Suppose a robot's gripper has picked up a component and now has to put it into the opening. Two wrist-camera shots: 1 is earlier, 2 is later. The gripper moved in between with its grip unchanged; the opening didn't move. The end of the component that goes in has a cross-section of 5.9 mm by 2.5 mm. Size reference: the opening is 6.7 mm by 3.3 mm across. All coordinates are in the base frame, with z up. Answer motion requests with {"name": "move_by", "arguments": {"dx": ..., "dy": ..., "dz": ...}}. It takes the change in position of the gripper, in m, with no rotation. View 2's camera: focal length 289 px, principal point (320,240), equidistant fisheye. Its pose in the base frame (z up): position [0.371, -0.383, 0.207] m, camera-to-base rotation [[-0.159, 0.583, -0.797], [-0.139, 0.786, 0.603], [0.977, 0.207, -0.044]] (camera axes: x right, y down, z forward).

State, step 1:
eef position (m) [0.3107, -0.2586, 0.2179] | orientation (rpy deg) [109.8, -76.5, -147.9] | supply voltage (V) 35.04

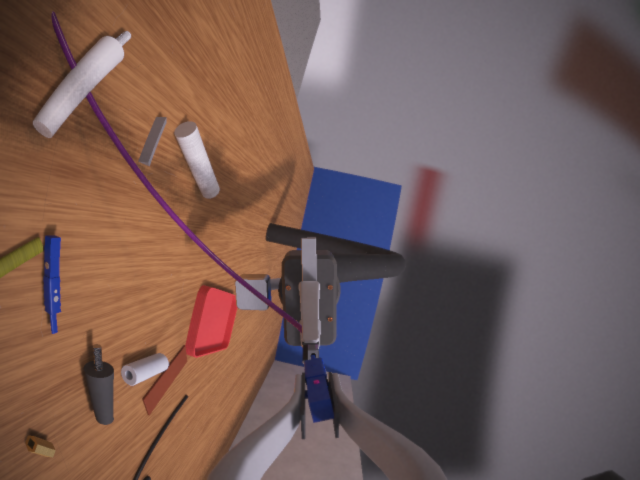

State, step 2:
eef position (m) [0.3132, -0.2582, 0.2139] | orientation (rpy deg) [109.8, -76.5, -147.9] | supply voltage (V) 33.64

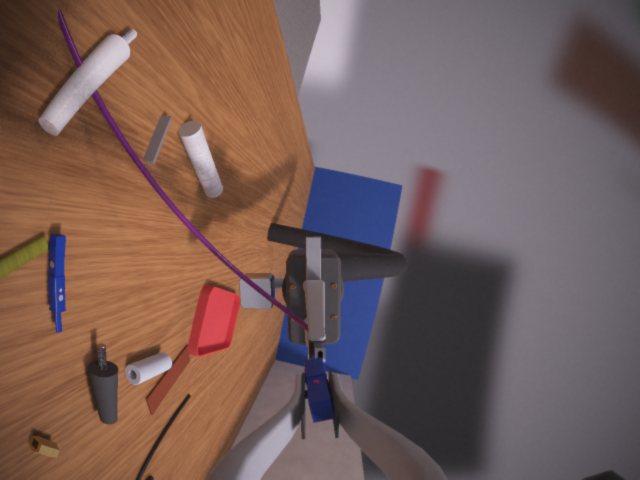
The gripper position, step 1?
[0.3107, -0.2586, 0.2179]
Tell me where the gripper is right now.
[0.3132, -0.2582, 0.2139]
